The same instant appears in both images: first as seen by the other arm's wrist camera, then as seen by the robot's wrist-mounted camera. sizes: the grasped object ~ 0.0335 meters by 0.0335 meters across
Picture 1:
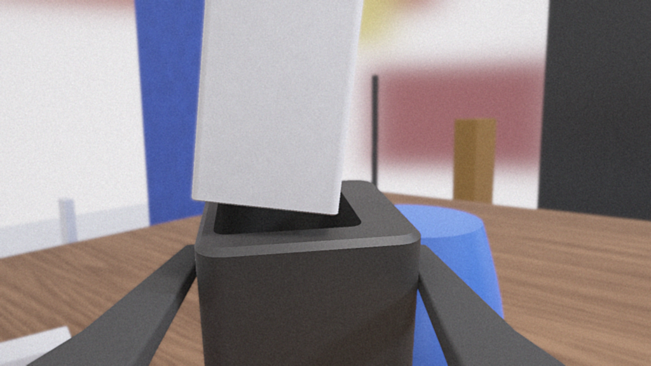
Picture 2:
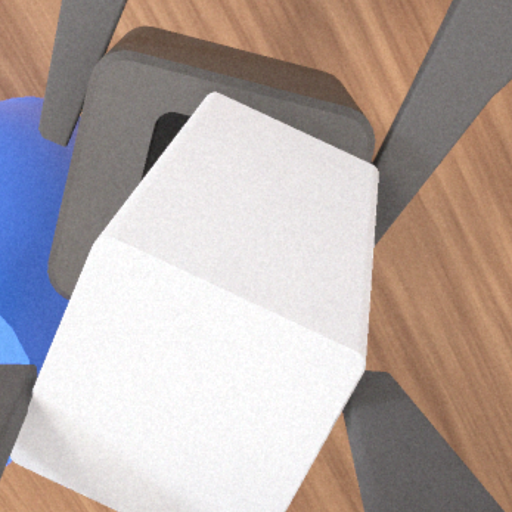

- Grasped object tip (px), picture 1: x=271, y=194
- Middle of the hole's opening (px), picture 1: x=284, y=205
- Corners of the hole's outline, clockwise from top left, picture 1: x=220, y=189, x=335, y=183, x=364, y=225, x=212, y=235
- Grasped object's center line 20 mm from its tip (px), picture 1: x=278, y=117
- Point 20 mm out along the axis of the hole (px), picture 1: x=282, y=134
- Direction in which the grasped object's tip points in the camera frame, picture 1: [-0.11, 0.98, 0.15]
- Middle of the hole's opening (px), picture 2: x=230, y=225
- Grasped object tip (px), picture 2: x=257, y=208
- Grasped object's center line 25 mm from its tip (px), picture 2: x=237, y=260
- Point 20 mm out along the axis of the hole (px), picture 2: x=230, y=258
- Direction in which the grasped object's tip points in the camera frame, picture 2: [0.17, -0.33, 0.93]
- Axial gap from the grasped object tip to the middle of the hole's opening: 5.3 mm
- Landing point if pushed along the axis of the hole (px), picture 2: x=256, y=201
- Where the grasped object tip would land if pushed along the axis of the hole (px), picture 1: x=272, y=213

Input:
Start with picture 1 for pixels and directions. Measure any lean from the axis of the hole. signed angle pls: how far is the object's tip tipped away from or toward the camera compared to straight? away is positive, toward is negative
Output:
-6.8°

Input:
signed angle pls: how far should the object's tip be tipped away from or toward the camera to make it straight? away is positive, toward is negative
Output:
+6.8°

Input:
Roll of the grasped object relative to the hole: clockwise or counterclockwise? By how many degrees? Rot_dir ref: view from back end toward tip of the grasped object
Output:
9.2° clockwise

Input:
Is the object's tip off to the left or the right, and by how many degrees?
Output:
The left, 7.1°

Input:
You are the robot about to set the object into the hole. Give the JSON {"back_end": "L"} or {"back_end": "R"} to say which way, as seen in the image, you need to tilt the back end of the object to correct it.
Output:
{"back_end": "L"}

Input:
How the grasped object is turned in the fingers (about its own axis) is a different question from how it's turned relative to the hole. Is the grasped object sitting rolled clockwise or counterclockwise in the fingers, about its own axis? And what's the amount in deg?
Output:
22.5° clockwise

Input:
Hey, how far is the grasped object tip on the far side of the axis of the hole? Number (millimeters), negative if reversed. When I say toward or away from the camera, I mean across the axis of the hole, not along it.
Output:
-6.0

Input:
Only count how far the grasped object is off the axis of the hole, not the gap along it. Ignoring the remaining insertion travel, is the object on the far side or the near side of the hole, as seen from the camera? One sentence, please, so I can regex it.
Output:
It is on the near side.

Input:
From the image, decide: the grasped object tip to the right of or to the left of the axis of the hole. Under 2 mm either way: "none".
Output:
Left

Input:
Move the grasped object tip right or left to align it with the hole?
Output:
Right

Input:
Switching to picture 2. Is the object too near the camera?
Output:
Yes
